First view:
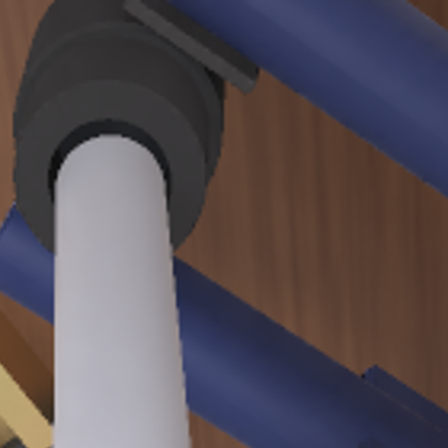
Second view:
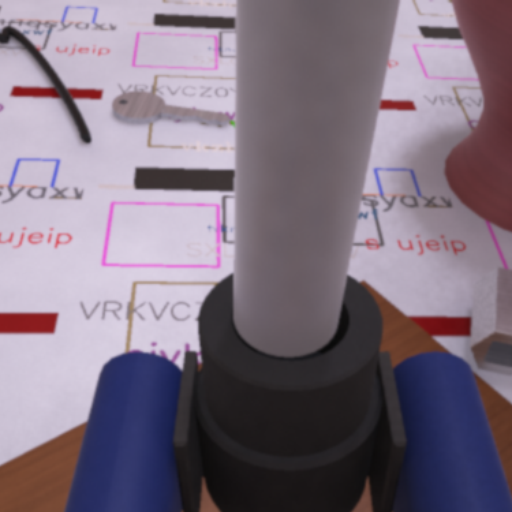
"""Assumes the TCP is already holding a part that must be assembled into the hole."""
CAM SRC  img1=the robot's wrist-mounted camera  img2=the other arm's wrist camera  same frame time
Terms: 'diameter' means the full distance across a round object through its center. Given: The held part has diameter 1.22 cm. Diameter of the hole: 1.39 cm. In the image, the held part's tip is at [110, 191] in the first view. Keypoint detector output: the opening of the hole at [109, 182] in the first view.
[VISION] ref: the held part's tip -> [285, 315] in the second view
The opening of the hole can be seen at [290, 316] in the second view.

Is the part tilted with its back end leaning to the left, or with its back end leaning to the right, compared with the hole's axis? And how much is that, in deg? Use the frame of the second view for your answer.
right, 2.8 degrees
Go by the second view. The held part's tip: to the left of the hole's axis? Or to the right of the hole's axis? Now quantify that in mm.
left, 1 mm
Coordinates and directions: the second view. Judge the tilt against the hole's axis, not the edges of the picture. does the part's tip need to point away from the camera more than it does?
no
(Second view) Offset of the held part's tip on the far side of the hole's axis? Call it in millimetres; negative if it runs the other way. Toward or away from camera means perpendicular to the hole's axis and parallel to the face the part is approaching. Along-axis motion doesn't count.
0
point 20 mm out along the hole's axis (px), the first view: [96, 264]
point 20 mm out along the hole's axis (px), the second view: [295, 166]
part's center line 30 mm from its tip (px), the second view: [310, 71]
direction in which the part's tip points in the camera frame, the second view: [-0.05, 0.60, 0.80]
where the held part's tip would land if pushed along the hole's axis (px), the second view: [285, 319]
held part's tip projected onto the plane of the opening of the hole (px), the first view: [110, 188]
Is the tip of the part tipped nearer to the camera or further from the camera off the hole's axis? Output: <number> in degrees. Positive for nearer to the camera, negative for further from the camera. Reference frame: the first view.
-0.9
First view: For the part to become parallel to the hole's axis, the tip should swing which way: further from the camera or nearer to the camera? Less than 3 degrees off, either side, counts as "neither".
neither
